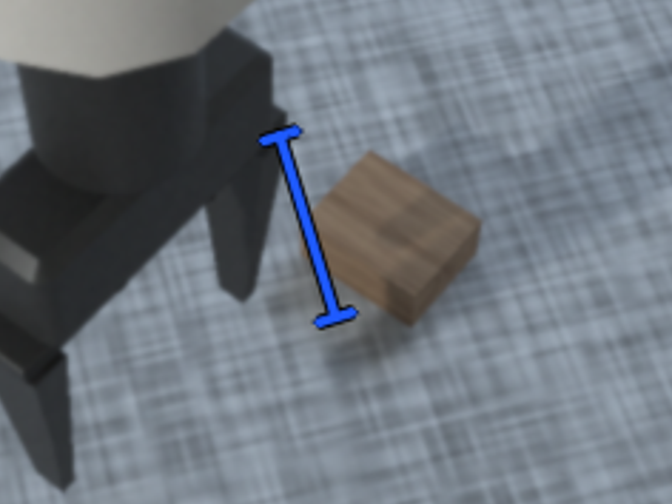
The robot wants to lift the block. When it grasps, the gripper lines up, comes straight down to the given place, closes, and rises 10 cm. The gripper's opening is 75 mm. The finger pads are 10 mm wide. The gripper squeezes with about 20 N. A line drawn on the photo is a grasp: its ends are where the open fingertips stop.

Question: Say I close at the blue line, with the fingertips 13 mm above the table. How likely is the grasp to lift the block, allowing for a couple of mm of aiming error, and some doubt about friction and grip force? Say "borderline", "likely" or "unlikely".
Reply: unlikely
